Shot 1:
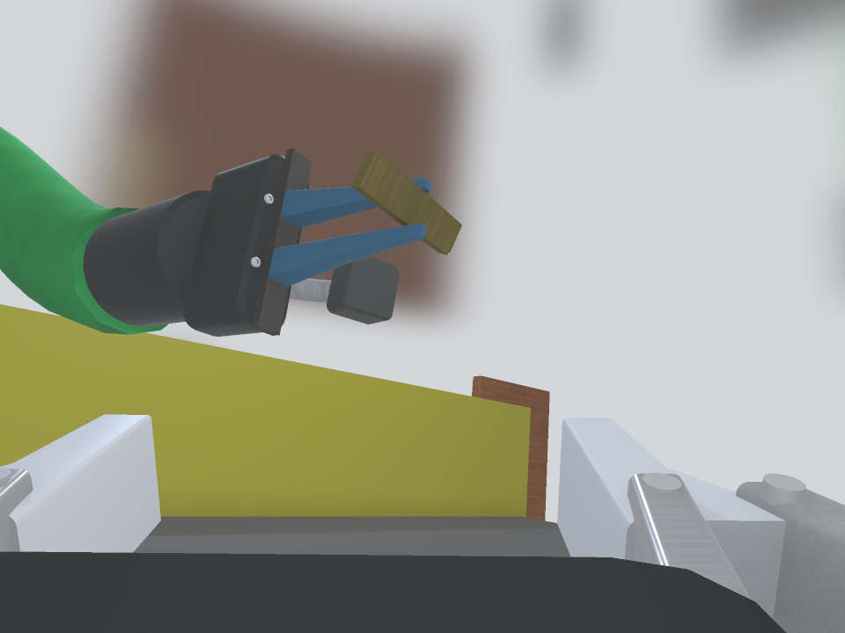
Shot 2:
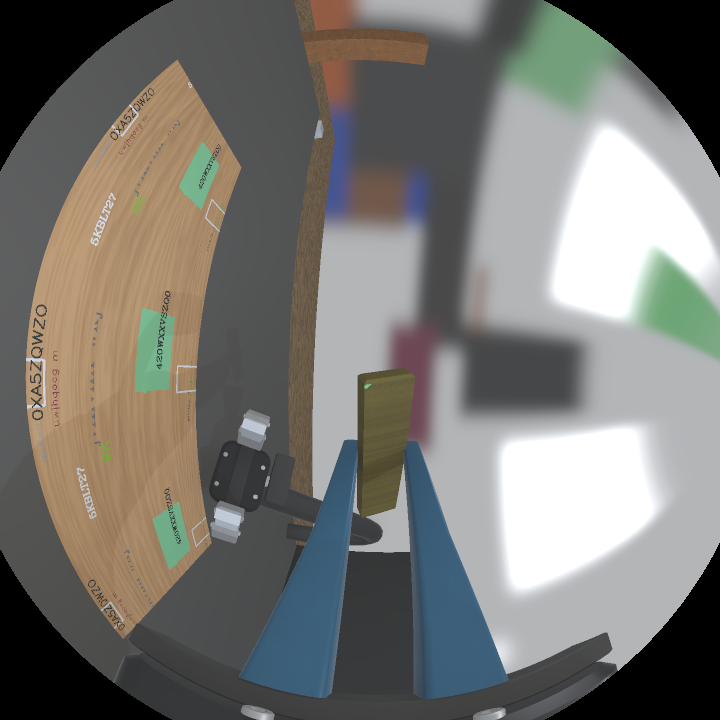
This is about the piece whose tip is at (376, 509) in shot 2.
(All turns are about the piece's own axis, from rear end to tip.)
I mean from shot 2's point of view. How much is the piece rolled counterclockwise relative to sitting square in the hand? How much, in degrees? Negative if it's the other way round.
22
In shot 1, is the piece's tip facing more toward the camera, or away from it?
Toward
